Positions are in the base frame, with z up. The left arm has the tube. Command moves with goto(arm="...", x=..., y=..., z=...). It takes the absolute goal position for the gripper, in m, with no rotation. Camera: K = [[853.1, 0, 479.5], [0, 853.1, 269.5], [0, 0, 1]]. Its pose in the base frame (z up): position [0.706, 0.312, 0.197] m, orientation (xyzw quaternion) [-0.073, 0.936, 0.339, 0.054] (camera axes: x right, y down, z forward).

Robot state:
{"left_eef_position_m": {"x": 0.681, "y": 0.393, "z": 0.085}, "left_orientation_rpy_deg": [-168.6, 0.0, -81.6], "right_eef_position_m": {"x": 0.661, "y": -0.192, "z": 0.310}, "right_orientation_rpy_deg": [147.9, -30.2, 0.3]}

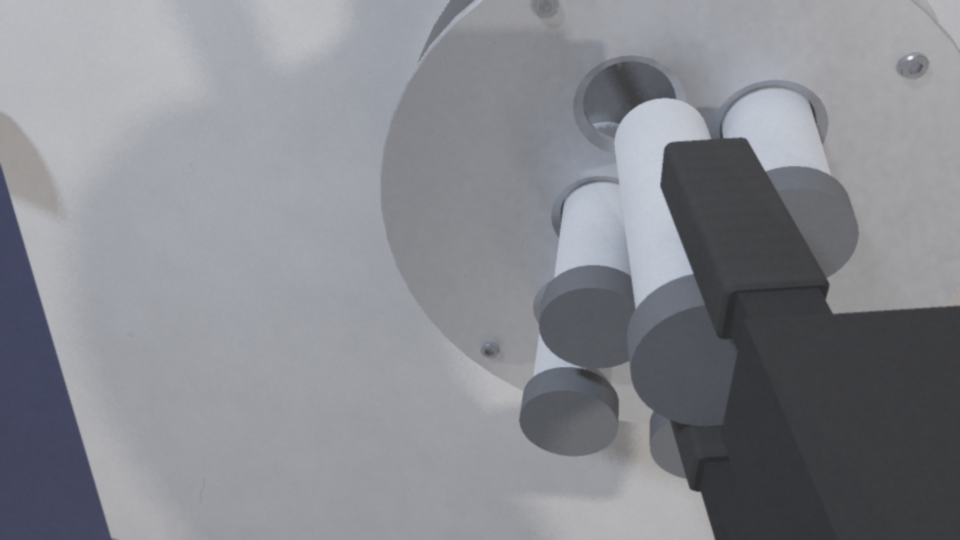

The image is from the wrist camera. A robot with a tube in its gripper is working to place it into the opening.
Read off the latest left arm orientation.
[-168.6, 0.0, -81.6]
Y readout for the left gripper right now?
0.393 m
